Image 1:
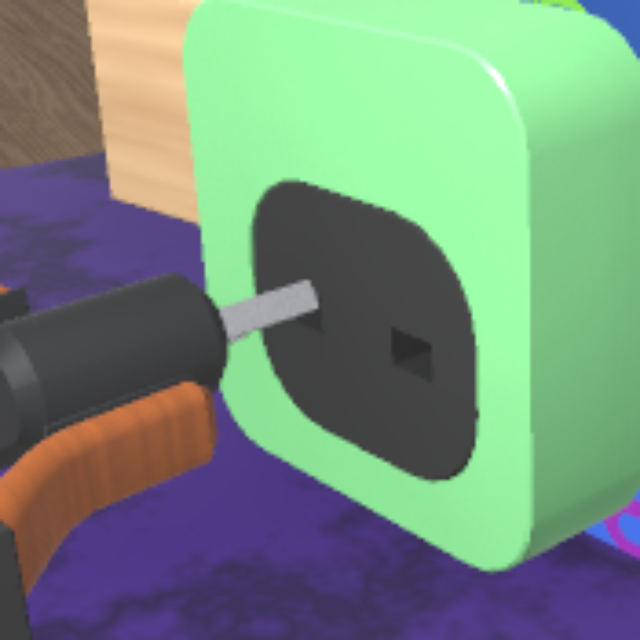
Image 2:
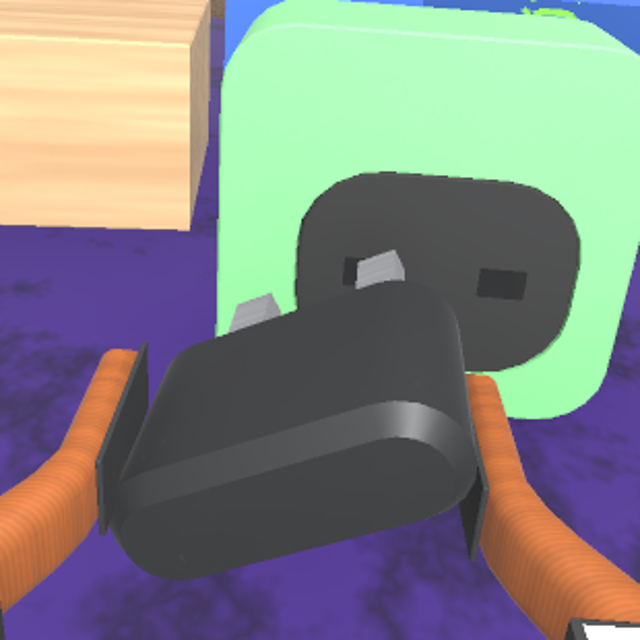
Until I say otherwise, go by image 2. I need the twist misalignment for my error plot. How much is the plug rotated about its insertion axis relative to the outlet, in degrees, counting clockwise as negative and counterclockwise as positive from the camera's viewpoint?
28.4°
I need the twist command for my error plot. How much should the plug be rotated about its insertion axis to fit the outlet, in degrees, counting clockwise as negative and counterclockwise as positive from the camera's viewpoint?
-28.4°
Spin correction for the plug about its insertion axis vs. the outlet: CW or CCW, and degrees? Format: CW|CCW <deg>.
CW 28.4
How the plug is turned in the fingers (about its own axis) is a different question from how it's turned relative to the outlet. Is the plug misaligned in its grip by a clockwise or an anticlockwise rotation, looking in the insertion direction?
Anticlockwise
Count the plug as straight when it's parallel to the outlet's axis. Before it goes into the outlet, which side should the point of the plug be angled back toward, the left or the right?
It should be angled back toward the left.
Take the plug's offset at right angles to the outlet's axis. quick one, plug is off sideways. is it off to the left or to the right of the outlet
to the left
